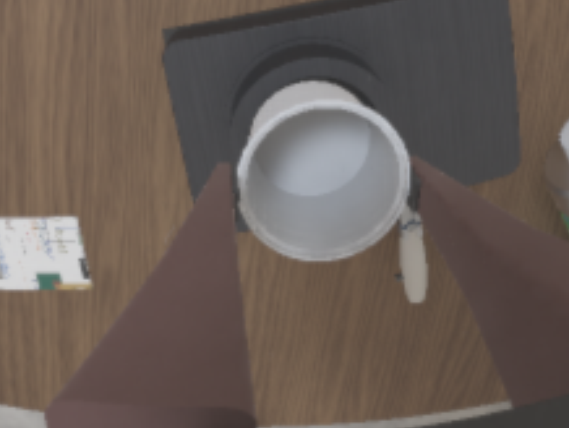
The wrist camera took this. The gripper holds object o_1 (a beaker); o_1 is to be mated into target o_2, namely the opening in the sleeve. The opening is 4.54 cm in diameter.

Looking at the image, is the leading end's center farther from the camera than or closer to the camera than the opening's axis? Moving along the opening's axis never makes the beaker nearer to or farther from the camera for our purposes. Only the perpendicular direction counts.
Closer
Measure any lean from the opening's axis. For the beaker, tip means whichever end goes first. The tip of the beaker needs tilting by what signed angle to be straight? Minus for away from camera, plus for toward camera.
+8°
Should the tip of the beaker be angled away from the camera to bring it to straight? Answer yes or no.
no
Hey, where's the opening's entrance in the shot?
(315, 139)
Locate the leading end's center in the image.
(311, 140)
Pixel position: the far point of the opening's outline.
(329, 194)
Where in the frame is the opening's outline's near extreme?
(300, 79)
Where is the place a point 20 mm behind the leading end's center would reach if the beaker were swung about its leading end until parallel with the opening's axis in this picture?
(317, 165)
